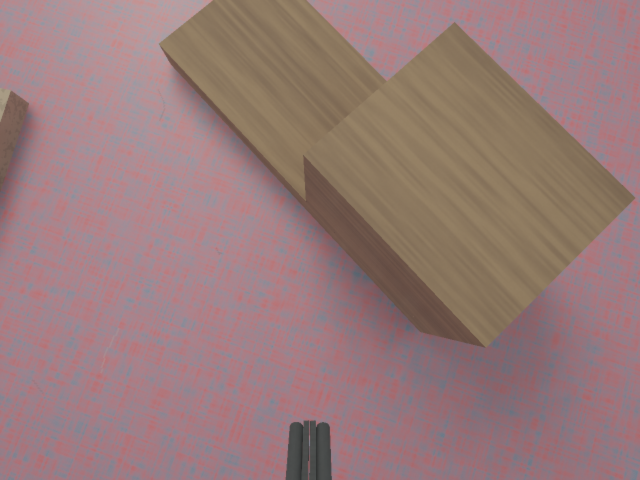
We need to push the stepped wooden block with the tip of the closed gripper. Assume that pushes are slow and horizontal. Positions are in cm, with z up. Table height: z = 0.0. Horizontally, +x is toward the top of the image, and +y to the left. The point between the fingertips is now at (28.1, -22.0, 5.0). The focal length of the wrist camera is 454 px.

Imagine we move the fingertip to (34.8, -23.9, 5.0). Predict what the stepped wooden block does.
It slides along with almost no turn.

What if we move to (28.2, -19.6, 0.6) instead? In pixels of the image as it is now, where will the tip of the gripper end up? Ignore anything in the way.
(246, 398)

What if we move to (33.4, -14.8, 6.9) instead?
(28, 239)

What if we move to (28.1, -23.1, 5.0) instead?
(348, 432)

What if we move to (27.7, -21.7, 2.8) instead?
(301, 427)

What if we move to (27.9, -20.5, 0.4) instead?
(271, 405)

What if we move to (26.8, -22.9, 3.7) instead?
(339, 467)

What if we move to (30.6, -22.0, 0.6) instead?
(310, 335)

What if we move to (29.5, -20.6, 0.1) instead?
(274, 362)
